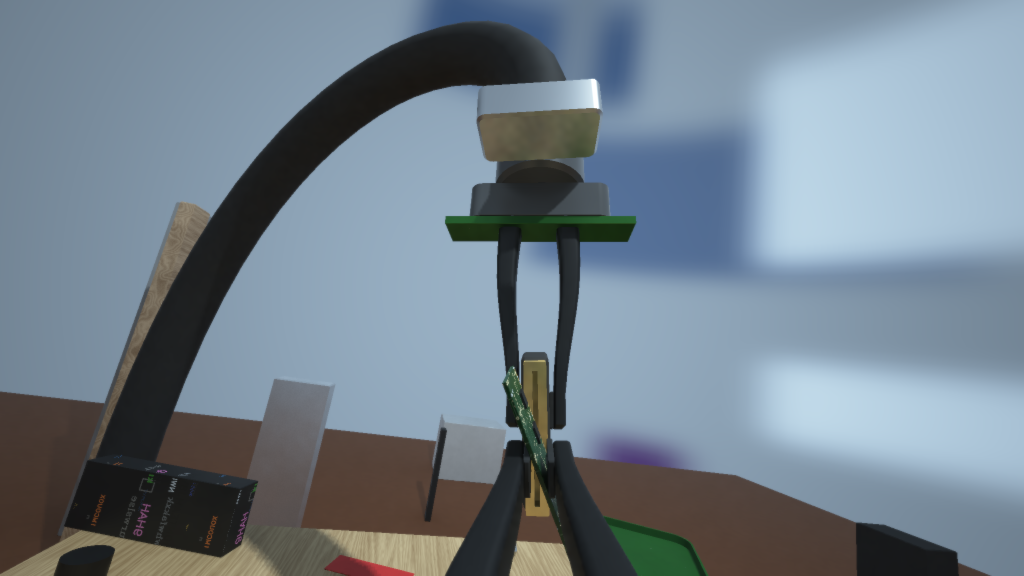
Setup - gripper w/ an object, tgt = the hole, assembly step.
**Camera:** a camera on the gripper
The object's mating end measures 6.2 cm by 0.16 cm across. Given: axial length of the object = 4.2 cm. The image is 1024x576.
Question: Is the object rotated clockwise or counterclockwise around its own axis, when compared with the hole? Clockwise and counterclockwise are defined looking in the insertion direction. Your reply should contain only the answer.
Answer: Counterclockwise
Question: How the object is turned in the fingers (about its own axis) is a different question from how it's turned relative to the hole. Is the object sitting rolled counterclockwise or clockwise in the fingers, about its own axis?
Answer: Counterclockwise
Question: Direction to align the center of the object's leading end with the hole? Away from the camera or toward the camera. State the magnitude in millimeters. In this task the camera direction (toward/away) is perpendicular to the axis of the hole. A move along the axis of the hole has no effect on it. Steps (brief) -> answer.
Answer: Leading end at (537, 433), hole at (536, 437)
Gap along the axis ≈ 16.5 mm
Pushed straight in, it lands at (537, 423)
Its miss has a component of 14.8 px toward the camera
Scale that way ≈ 2.15 px/mm
Offset = 14.8 / 2.15 = 6.9 mm
Answer: 6.9 mm away
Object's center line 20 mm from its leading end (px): (538, 449)
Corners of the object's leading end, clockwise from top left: (511, 369), (514, 367), (565, 500), (562, 502)
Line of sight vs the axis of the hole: 17°
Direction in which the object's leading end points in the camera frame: [0.06, 0.07, 1.00]
